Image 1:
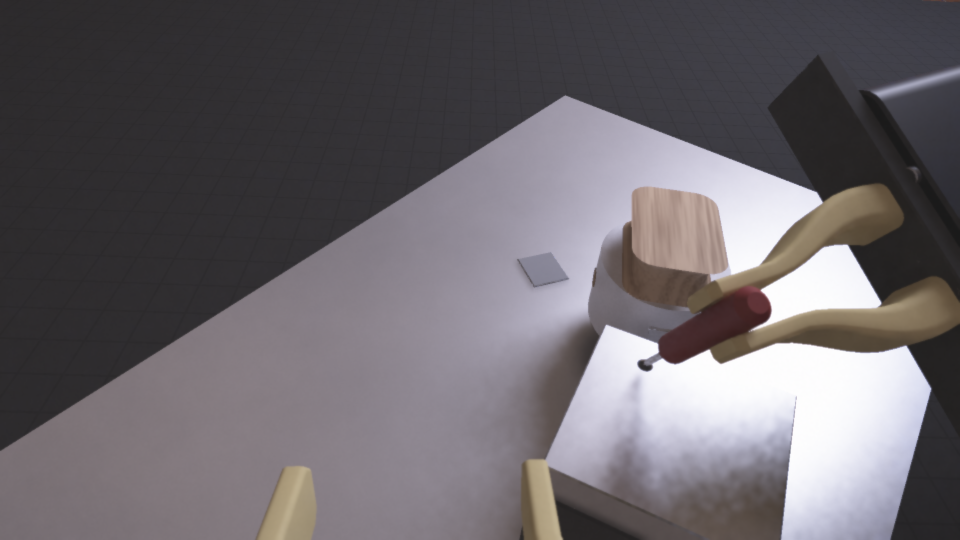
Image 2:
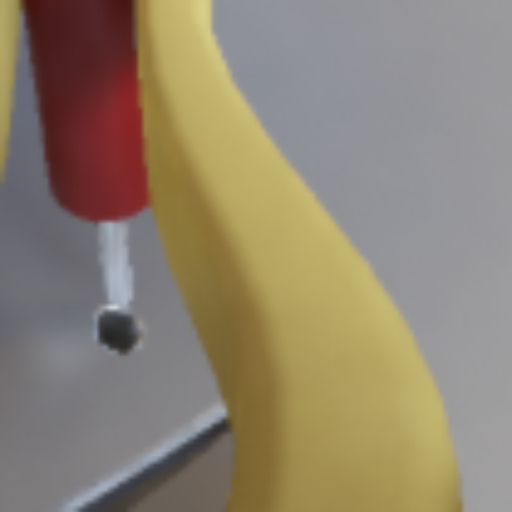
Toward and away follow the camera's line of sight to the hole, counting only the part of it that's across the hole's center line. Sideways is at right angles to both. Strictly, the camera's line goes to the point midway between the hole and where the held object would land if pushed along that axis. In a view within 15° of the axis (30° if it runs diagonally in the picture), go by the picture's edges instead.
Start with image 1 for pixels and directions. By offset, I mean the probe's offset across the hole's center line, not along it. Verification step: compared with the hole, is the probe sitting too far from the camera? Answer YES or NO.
NO
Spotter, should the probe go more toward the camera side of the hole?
No
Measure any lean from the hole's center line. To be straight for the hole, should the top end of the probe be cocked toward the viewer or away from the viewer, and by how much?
Away from the viewer, 21°
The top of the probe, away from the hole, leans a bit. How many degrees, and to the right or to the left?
16° to the right
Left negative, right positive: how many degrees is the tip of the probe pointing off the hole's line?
-16°
